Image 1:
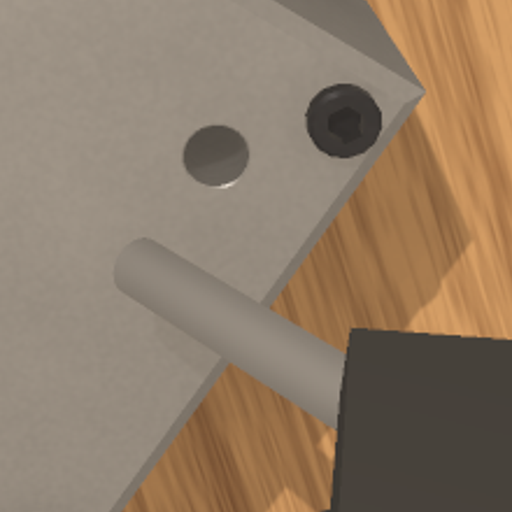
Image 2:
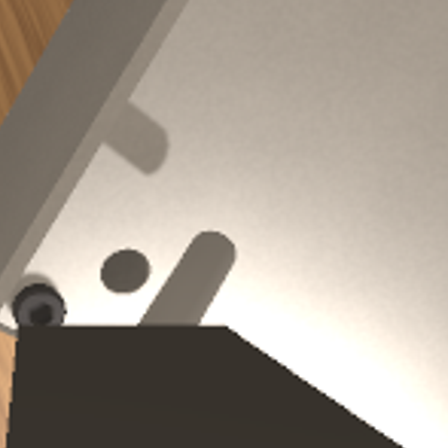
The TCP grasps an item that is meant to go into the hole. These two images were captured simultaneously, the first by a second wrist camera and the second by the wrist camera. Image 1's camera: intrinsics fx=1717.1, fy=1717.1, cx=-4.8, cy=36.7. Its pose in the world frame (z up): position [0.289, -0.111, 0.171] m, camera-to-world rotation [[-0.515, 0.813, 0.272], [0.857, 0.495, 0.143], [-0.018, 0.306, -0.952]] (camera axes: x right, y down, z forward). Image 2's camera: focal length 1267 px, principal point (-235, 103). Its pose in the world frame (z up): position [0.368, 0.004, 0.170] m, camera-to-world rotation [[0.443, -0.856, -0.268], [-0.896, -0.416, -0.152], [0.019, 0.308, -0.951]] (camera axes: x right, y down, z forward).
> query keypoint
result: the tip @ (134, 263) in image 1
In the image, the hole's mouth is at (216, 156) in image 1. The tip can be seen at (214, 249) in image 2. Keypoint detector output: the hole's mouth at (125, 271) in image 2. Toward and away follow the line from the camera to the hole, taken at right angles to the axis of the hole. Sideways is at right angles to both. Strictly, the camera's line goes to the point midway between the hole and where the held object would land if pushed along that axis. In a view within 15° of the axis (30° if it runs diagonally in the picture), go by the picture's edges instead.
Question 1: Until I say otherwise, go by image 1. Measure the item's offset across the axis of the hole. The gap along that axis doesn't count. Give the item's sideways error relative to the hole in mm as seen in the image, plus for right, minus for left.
-9 mm
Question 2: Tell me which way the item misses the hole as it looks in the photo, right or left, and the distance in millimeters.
Left, 9 millimeters
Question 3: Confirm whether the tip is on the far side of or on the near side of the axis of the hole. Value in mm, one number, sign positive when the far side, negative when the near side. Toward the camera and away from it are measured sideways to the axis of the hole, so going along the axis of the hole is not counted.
+5
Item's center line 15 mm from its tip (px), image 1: (248, 334)
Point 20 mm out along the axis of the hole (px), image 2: (179, 353)
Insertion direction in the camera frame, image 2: [-0.02, -0.31, 0.95]
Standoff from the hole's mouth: 9 mm
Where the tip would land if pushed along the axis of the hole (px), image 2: (188, 219)
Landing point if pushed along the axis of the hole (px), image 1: (128, 221)
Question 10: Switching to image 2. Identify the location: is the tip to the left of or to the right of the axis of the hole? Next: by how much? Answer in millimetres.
10 mm right
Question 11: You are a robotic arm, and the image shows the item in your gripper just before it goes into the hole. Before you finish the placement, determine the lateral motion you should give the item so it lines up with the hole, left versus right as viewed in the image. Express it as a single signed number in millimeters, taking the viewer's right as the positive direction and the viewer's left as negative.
-10 mm
